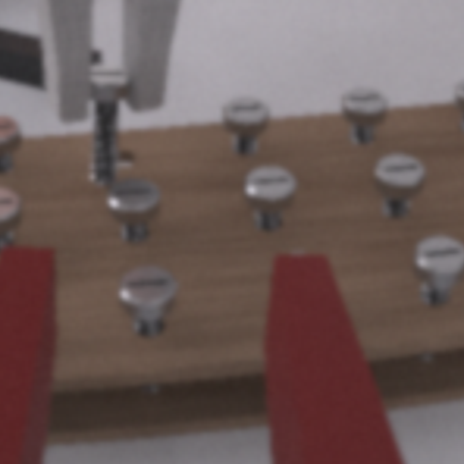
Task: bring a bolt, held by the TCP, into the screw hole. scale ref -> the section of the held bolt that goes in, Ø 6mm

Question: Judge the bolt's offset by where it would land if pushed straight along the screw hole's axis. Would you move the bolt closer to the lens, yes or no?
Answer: No
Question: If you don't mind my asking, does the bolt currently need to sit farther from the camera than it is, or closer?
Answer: farther
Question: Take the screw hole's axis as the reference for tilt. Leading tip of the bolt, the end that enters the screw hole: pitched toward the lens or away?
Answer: Toward the lens
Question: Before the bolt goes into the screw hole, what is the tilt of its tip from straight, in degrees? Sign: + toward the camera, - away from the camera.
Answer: +5°
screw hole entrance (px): (123, 157)
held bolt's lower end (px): (104, 180)
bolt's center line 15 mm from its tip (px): (105, 124)
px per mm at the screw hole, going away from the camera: 2.3
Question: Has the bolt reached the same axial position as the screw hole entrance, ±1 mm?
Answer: yes
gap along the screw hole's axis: 0 mm
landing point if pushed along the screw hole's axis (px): (104, 181)
